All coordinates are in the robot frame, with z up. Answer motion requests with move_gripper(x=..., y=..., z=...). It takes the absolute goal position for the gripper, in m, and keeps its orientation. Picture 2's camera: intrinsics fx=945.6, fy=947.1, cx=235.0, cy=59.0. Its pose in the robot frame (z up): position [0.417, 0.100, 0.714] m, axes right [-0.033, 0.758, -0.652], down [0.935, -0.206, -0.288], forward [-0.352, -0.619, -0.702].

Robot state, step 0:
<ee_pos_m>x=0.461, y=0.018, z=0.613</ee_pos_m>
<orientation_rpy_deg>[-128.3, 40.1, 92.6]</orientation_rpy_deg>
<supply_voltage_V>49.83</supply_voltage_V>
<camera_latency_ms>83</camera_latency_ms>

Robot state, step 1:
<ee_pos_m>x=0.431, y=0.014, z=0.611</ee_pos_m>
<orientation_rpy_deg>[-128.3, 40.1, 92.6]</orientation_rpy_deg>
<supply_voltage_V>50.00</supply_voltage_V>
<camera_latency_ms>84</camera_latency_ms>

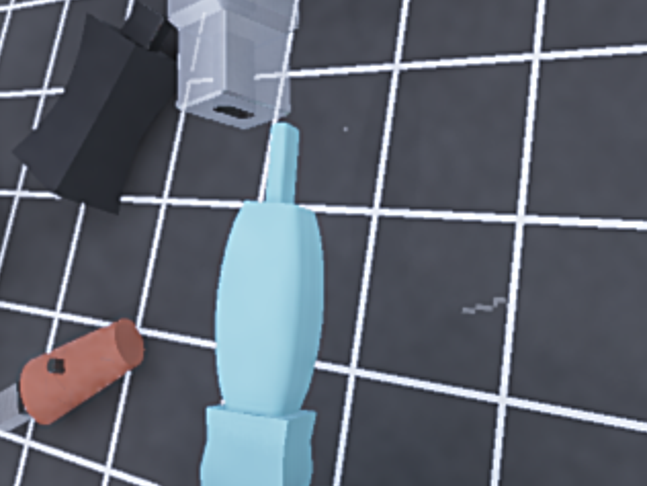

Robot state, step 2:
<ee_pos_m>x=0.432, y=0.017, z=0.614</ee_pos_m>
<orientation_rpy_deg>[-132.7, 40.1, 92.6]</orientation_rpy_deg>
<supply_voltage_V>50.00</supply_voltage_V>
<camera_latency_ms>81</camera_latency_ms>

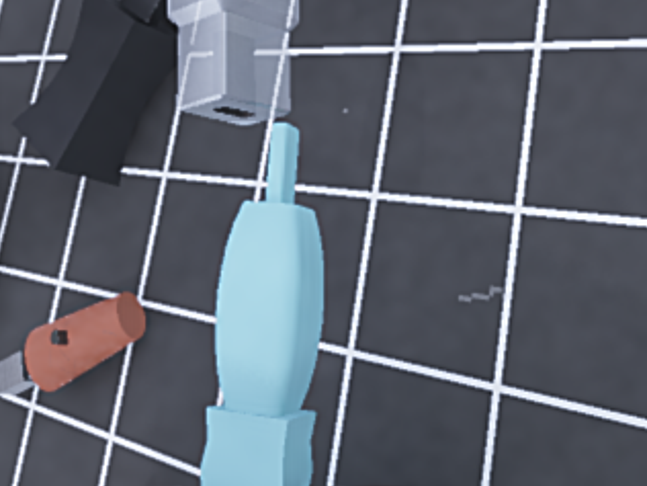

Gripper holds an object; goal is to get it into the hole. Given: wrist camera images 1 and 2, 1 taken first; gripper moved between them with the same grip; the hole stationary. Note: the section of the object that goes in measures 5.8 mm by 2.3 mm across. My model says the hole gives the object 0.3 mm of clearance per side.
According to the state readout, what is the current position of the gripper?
x=0.432, y=0.017, z=0.614
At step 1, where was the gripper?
x=0.431, y=0.014, z=0.611
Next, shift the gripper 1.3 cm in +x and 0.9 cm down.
move_gripper(x=0.445, y=0.017, z=0.605)
